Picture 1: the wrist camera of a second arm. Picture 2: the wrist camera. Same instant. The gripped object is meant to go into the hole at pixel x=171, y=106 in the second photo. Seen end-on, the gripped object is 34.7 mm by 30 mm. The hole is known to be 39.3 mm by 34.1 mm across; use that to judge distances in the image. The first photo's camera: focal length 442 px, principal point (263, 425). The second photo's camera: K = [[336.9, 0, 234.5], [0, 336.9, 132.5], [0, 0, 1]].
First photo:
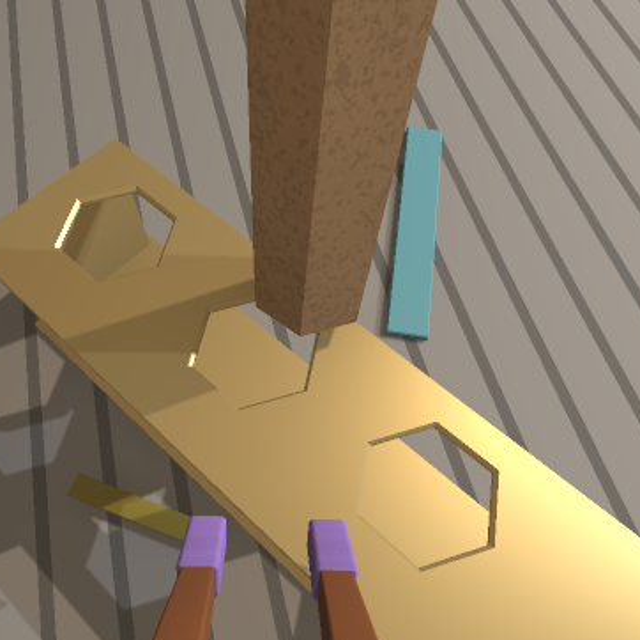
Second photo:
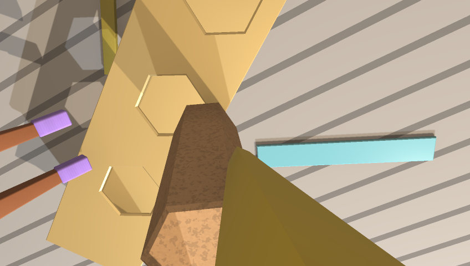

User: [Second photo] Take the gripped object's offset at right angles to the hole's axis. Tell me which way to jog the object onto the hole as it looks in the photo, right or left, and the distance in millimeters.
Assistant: Left, 19.5 millimeters
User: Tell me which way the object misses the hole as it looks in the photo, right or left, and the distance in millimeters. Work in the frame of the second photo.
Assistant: Right, 19.5 millimeters
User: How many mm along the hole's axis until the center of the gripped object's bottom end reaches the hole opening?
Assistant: 3.8 mm
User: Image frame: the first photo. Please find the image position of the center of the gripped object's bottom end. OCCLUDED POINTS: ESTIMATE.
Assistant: (309, 295)
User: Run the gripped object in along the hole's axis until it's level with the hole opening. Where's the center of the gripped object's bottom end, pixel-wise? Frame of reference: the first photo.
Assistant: (308, 303)
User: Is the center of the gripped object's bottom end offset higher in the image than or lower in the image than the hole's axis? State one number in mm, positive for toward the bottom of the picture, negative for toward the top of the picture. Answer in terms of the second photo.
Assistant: 11.8
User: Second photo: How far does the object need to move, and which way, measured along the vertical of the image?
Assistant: 11.8 mm toward the top
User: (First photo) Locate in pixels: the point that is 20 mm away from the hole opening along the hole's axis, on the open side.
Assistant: (253, 309)
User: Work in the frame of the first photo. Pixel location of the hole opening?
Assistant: (255, 347)
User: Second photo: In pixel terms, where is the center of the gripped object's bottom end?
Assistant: (205, 129)
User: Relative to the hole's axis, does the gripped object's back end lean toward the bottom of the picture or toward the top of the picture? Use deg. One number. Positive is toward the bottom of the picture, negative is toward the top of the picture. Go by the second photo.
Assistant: -3
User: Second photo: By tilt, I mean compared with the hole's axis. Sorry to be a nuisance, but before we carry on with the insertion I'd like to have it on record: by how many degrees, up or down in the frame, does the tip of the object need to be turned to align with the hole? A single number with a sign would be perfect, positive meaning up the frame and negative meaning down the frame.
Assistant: +3°
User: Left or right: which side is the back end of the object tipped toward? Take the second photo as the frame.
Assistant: Right
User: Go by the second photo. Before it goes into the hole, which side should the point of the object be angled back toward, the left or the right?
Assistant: It should be angled back toward the right.
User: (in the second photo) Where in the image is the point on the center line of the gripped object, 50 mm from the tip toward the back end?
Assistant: (205, 167)
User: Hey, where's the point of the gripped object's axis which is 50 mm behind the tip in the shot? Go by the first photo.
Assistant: (329, 115)
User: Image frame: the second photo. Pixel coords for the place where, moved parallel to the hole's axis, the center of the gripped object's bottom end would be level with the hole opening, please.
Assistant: (206, 127)
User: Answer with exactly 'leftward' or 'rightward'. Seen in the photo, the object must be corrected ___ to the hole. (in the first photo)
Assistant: leftward
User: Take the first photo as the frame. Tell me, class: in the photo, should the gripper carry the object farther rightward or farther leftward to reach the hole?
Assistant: It should carry it farther leftward.
